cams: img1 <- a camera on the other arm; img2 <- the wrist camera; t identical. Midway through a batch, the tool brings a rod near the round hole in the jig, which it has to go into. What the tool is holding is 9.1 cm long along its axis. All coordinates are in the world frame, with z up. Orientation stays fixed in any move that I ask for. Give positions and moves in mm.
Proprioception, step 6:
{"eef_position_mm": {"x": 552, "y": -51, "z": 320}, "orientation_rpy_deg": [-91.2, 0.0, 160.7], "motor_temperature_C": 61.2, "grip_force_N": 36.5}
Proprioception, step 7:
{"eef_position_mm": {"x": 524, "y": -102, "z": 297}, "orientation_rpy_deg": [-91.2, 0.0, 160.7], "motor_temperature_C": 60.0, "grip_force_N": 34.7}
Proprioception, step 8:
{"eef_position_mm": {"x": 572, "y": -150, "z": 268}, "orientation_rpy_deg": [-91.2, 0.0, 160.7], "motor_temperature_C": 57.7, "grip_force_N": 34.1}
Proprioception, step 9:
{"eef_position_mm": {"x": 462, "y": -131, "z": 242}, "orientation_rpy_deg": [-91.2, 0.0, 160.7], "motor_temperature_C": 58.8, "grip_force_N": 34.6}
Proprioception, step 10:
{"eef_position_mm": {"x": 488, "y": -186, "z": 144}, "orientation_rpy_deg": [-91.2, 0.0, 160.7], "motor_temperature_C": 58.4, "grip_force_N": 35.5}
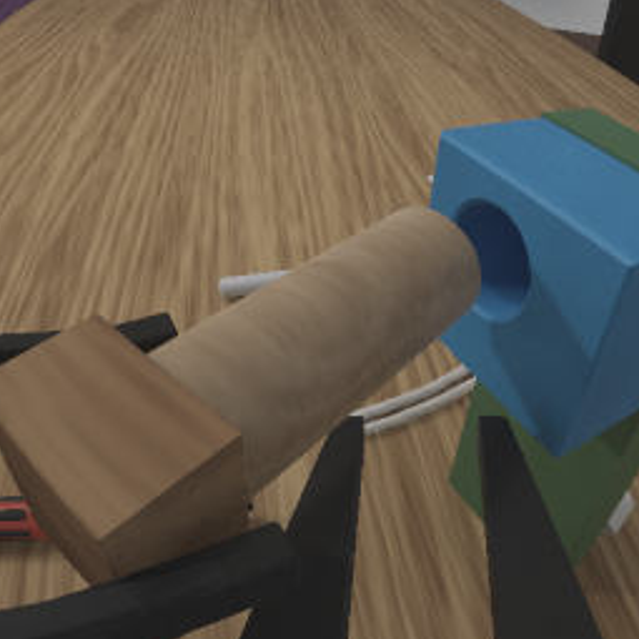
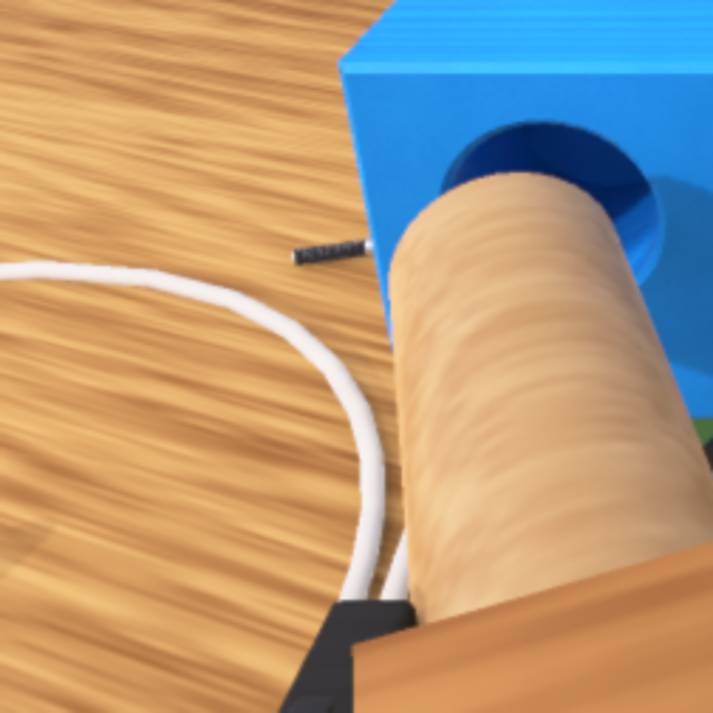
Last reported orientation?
[-91.2, 0.0, 160.7]
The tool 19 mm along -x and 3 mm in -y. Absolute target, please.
{"x": 469, "y": -189, "z": 144}
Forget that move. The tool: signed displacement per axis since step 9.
{"x": 26, "y": -55, "z": -98}
